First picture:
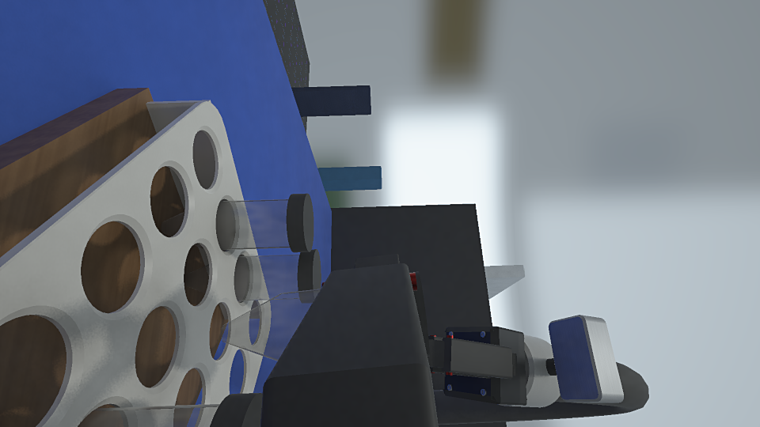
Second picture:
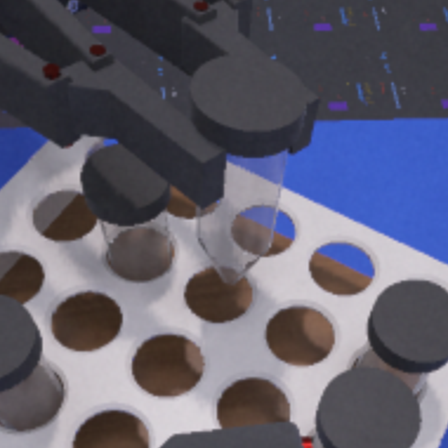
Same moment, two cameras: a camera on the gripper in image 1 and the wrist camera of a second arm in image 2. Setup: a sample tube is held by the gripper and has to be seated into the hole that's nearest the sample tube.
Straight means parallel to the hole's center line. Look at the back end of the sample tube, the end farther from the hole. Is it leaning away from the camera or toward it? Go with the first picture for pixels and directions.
Toward it
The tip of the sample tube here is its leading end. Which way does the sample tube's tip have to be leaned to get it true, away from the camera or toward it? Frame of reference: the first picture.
Toward
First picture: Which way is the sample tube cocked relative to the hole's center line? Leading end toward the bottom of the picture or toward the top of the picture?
down
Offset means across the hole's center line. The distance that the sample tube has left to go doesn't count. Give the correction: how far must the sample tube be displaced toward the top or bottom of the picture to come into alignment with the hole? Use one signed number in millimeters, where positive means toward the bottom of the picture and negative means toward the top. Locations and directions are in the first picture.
+3.6 mm
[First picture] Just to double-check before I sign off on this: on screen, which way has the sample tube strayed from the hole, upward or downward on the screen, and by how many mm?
Upward, 3.6 mm
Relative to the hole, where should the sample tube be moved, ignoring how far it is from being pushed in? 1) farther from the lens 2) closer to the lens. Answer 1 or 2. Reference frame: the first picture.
2
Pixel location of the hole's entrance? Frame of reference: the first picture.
(163, 345)
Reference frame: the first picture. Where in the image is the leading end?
(224, 333)
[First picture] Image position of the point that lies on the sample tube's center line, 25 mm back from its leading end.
(288, 326)
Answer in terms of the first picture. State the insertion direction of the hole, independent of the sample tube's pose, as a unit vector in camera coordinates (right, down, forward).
[-1.00, 0.03, -0.01]
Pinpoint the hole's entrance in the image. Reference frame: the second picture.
(218, 291)
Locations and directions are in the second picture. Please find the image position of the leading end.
(230, 277)
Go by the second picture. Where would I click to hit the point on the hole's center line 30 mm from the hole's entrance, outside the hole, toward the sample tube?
(218, 244)
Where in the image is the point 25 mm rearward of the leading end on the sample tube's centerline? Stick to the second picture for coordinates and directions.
(235, 230)
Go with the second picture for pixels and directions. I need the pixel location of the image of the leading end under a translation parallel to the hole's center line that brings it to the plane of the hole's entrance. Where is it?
(229, 305)
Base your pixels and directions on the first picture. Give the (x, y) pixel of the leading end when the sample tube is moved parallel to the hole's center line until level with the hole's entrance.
(175, 335)
